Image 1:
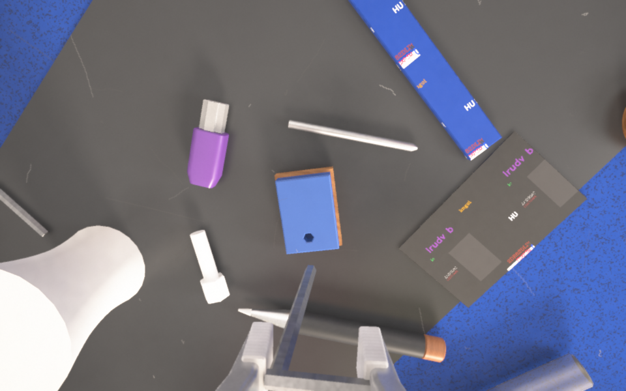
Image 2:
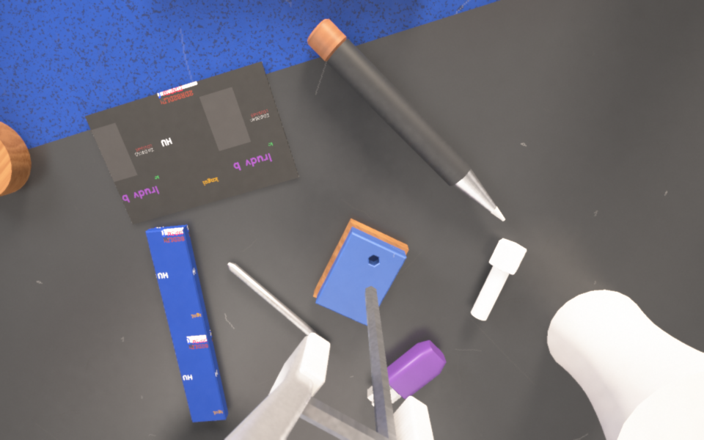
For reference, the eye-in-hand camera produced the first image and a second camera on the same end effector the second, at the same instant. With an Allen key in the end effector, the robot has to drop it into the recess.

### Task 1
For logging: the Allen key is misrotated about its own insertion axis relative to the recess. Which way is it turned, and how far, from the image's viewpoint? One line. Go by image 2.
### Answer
clockwise 9 degrees

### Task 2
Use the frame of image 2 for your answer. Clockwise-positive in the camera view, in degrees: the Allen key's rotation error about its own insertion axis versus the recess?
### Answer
9°

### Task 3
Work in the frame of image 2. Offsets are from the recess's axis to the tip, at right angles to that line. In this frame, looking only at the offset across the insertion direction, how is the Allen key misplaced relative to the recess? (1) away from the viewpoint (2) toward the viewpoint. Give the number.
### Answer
2

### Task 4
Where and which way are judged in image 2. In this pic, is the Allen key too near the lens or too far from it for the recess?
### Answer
Too near

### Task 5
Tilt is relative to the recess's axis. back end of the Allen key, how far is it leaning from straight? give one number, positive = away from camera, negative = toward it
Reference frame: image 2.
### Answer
+3°

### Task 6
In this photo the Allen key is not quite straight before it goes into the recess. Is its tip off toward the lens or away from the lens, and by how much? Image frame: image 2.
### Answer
Toward the lens, 3°
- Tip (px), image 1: [310, 269]
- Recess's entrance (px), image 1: [308, 237]
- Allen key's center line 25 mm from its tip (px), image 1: [302, 295]
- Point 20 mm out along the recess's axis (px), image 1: [305, 251]
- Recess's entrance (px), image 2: [373, 260]
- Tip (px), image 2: [370, 291]
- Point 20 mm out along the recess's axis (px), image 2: [375, 278]
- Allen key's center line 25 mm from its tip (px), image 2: [374, 328]
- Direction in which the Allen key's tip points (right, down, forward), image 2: [-0.01, -0.34, 0.94]
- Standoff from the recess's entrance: 38.3 mm
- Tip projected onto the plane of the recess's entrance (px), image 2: [368, 254]
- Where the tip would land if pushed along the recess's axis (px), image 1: [315, 239]

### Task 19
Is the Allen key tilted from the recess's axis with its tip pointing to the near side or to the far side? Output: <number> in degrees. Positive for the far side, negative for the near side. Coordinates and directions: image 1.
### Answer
1
